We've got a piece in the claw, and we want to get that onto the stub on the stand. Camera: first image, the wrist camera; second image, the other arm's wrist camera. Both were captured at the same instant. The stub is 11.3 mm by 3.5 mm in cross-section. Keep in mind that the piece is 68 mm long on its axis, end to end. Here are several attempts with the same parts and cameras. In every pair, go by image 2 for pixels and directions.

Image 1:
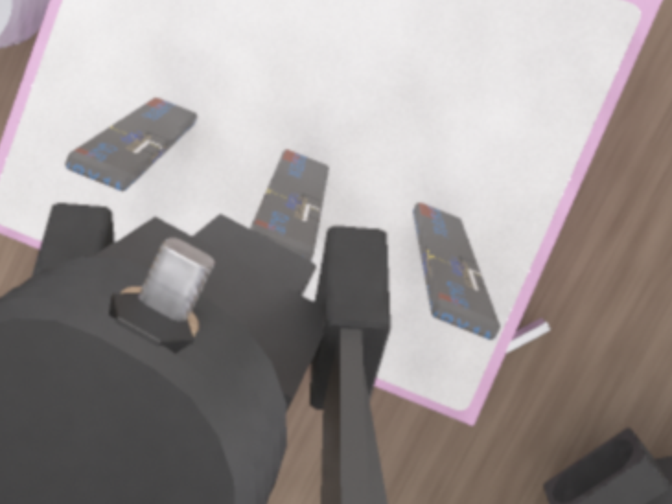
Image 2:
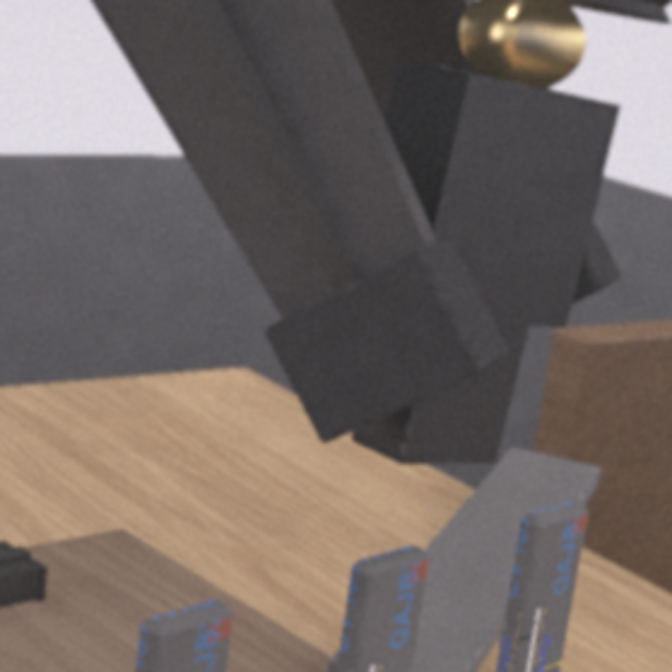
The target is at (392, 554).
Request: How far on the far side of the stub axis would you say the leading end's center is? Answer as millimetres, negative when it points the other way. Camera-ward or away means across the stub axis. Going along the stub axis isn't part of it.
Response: 2.0
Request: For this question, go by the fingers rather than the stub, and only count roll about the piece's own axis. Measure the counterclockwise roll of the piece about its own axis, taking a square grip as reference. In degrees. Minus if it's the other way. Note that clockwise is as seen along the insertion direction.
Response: -20
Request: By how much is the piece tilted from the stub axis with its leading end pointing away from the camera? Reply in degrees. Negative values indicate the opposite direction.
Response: -5
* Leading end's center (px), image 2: (424, 452)

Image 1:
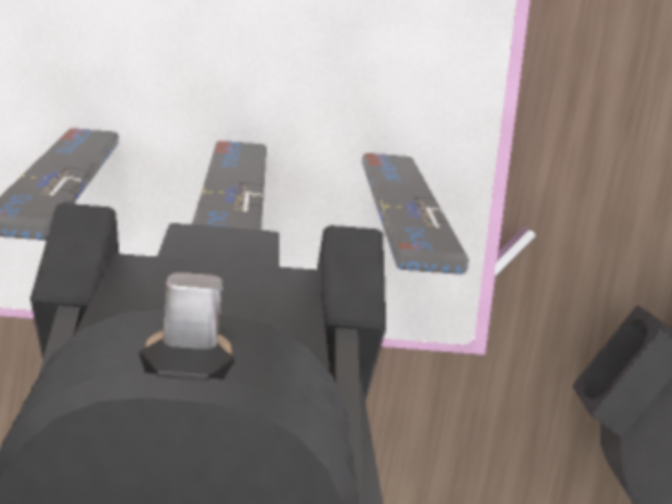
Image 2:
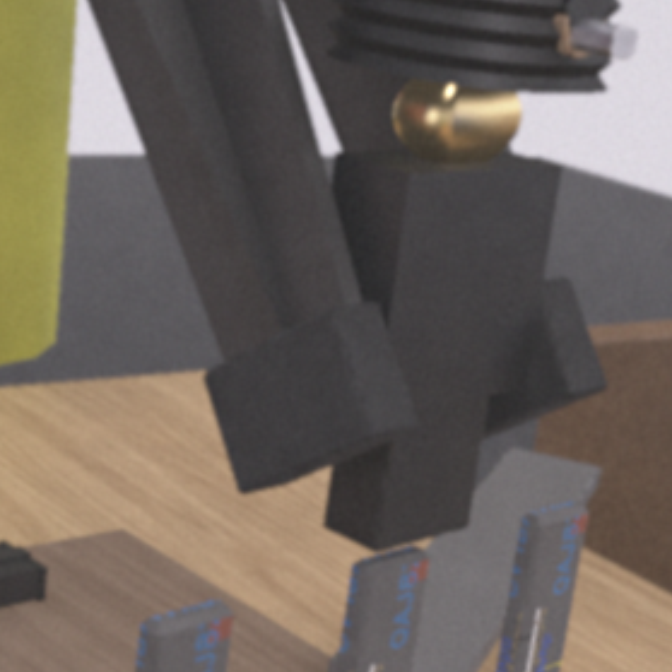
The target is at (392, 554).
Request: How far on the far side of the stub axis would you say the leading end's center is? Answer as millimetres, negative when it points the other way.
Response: 0.0
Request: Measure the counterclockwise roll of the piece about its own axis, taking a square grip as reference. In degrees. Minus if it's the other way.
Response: 0
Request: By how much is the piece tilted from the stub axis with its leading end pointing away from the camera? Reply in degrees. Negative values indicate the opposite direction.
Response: 0
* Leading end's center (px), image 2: (396, 528)

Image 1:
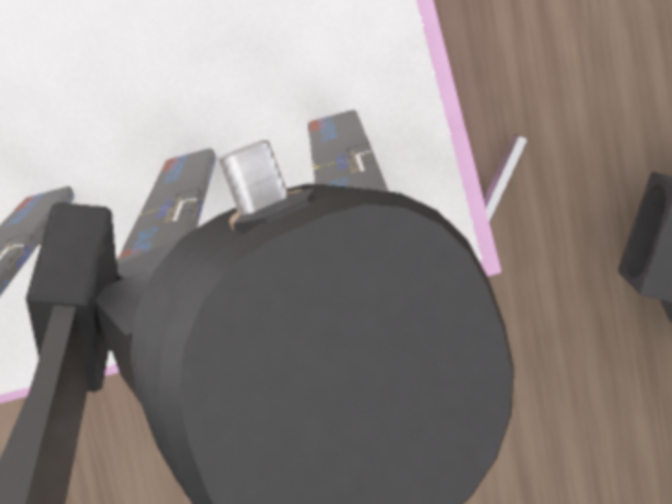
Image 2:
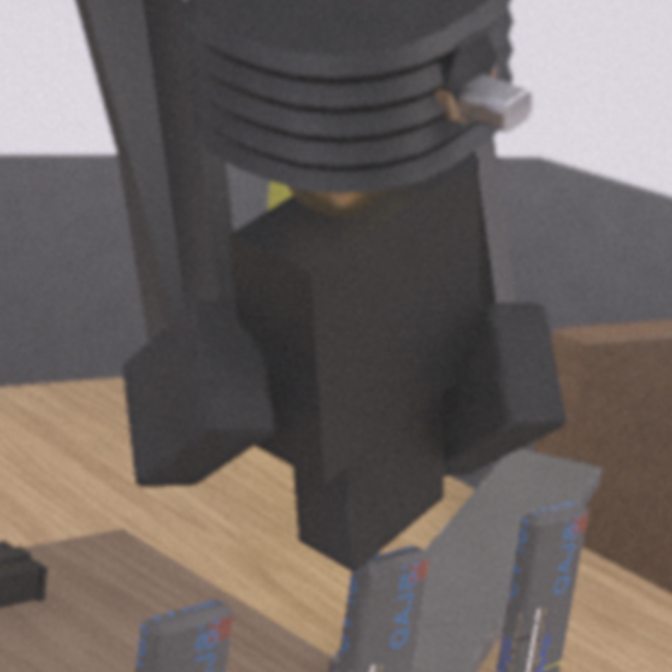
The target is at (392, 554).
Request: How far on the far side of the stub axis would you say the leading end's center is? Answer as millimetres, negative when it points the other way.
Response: -2.2
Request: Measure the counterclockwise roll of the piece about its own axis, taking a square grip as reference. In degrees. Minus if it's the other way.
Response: 26
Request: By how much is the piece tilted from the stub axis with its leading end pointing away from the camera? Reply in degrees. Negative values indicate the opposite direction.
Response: 22
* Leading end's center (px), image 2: (372, 519)

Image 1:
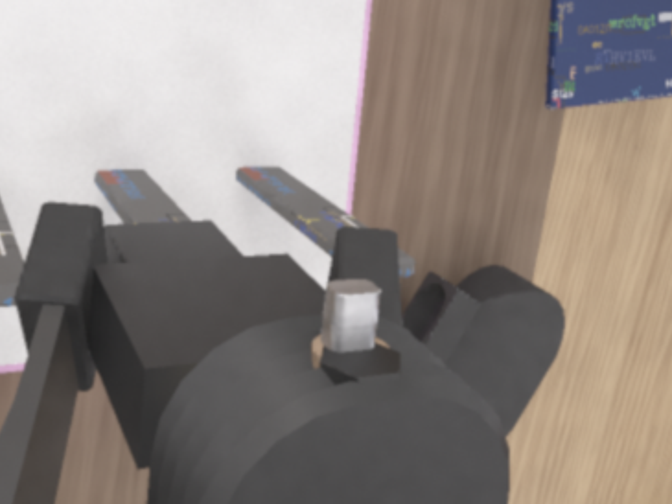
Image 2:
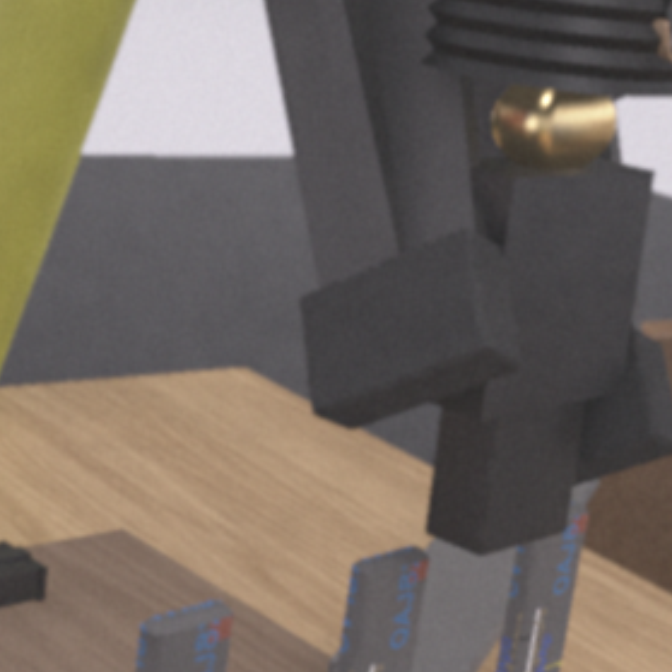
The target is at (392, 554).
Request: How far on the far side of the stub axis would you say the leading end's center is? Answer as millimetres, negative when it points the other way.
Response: 3.3
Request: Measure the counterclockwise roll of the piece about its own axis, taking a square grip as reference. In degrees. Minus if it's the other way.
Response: -1
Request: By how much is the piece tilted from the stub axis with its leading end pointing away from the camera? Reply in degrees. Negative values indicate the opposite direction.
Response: -1
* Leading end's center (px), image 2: (496, 533)

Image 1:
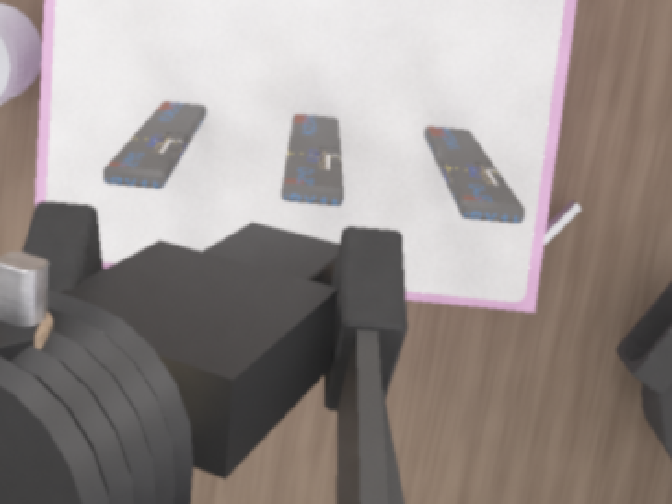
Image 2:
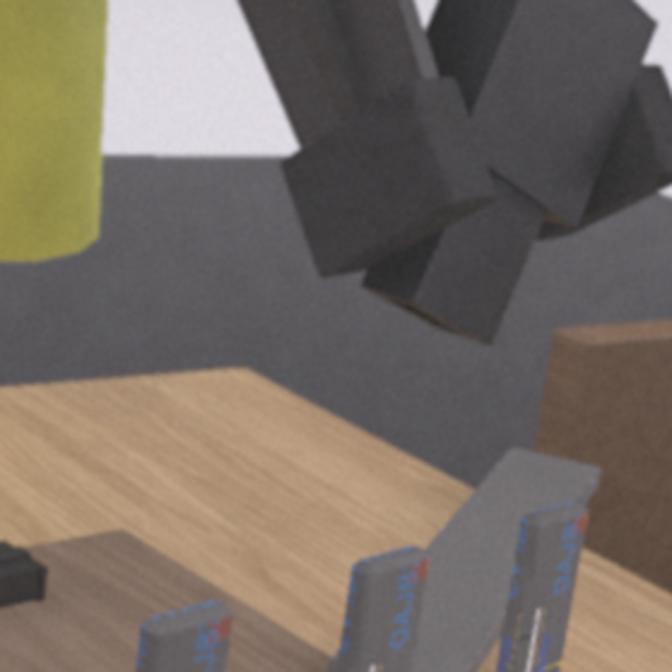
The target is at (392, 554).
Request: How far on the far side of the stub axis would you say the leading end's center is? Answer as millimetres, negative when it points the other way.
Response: 2.3
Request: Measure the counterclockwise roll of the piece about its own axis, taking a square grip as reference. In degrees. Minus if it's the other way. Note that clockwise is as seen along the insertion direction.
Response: 0
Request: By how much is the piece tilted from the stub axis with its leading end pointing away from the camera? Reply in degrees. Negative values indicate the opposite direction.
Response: -20
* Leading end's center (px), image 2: (426, 317)

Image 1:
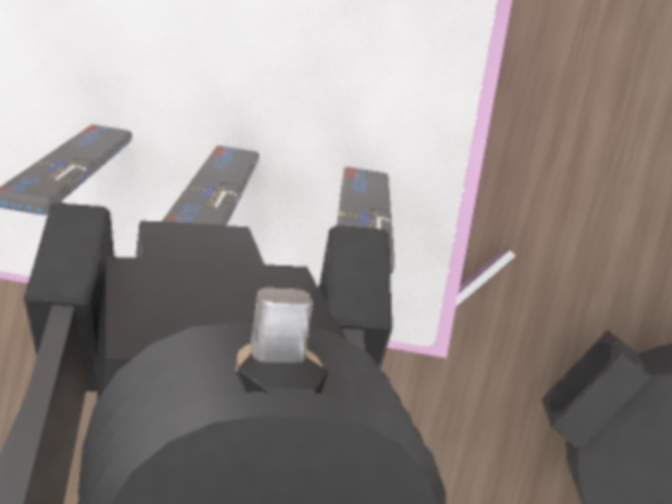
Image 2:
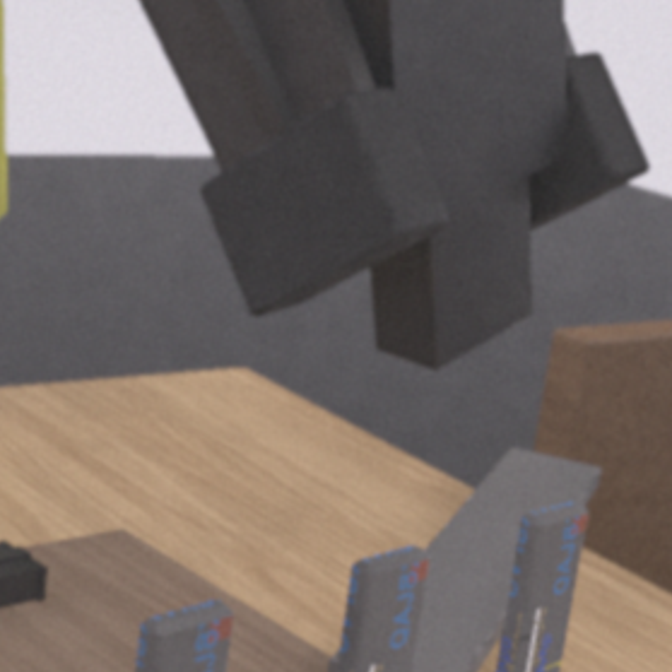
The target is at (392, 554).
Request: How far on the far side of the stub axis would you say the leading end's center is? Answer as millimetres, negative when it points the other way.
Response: -9.4
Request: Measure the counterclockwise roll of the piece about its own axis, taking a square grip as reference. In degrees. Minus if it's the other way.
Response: -3
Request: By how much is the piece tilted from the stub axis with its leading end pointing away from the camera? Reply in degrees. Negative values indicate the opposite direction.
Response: 13
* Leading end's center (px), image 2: (454, 332)
